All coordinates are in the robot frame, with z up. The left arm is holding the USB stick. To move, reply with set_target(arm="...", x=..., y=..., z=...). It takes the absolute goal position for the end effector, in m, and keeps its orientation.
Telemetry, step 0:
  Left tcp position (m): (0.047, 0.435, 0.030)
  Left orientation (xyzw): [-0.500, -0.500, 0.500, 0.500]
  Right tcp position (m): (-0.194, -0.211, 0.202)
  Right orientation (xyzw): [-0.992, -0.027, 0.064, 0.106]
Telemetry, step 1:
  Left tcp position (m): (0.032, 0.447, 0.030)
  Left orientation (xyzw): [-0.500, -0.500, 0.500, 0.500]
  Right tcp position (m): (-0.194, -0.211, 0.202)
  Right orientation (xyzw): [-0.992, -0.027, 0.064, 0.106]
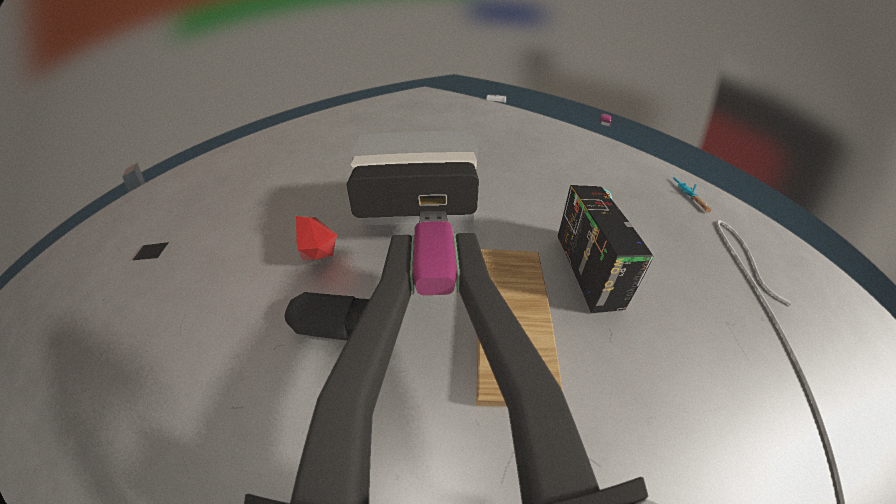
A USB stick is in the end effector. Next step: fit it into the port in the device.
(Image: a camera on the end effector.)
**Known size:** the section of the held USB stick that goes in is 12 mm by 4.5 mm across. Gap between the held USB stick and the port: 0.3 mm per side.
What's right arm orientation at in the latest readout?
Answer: [-0.992, -0.027, 0.064, 0.106]
